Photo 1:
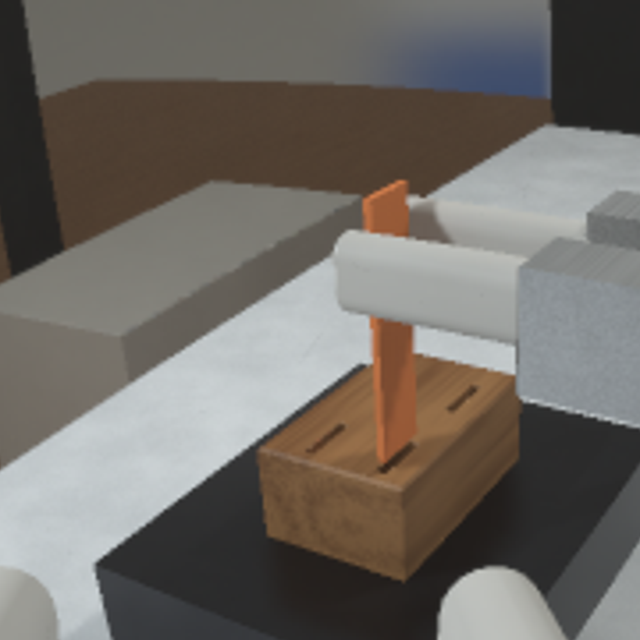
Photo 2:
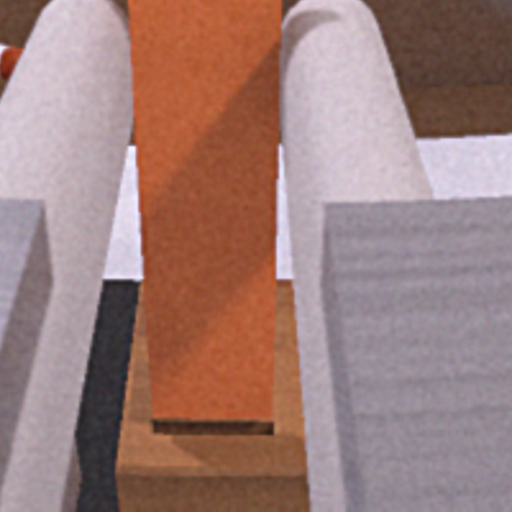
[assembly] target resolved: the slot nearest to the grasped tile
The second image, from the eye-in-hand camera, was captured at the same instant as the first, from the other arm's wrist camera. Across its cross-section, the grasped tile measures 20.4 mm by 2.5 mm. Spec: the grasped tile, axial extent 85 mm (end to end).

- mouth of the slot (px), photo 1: [398, 456]
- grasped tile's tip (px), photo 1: [398, 447]
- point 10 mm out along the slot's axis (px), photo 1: [397, 429]
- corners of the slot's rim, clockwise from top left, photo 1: [377, 471], [410, 441], [418, 443], [385, 473]
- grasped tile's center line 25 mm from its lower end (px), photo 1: [394, 377]
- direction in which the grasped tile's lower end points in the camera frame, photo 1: [0.09, 0.85, 0.52]
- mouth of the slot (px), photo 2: [212, 427]
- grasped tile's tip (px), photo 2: [212, 413]
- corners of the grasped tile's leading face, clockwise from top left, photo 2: [153, 407], [271, 408], [272, 418], [152, 417]
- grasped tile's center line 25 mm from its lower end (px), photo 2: [210, 306]
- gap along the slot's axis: 0.004 m
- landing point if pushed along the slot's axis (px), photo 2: [212, 427]
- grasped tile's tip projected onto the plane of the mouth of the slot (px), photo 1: [398, 456]

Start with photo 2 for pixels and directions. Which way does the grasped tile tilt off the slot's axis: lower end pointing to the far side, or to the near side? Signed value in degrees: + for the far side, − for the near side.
0
